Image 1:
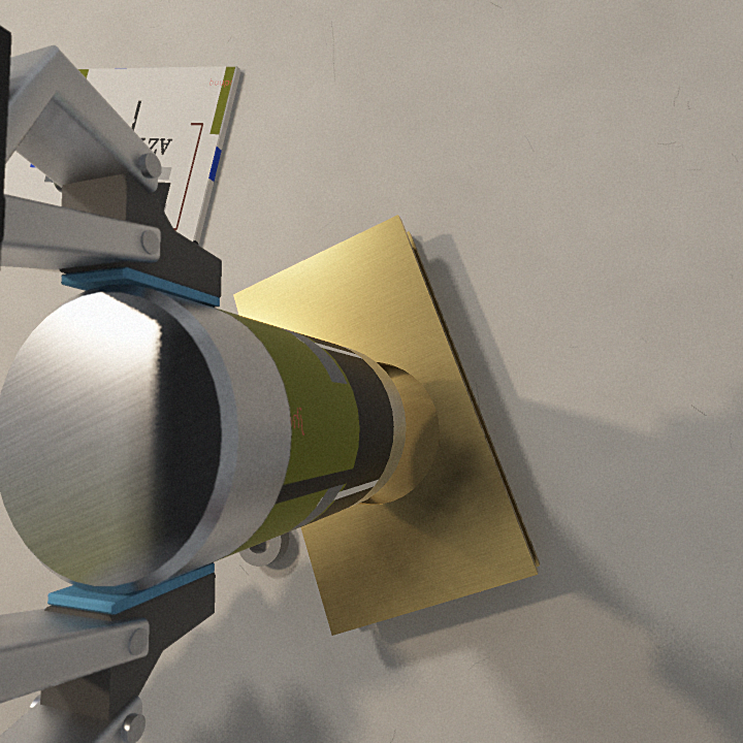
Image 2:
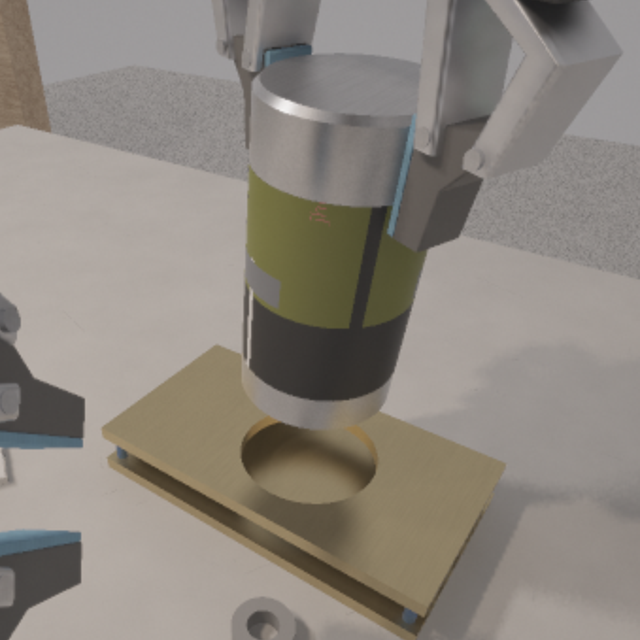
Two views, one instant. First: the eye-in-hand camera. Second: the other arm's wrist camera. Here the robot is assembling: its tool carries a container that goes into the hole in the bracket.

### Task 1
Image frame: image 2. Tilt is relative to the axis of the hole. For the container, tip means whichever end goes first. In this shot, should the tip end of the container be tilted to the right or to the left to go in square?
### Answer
It should be tilted to the right.

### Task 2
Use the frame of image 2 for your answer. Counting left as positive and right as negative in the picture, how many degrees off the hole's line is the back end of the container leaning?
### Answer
-1.9°

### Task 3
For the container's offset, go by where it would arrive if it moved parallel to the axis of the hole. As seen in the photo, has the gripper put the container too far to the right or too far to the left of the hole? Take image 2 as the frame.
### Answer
It has put it too far to the left.

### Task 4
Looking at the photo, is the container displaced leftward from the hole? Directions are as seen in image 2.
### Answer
Yes

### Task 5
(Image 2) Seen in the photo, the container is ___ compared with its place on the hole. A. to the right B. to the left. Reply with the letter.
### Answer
B

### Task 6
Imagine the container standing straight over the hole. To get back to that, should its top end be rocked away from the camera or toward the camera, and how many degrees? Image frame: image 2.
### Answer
Away from the camera, 4.4 degrees.

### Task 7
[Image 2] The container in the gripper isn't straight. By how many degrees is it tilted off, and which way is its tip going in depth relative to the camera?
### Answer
4.4°, tip away from the camera

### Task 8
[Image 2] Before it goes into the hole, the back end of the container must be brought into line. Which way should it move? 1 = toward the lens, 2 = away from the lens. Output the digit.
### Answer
2

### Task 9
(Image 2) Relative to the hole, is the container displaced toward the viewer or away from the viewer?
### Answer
Toward the viewer
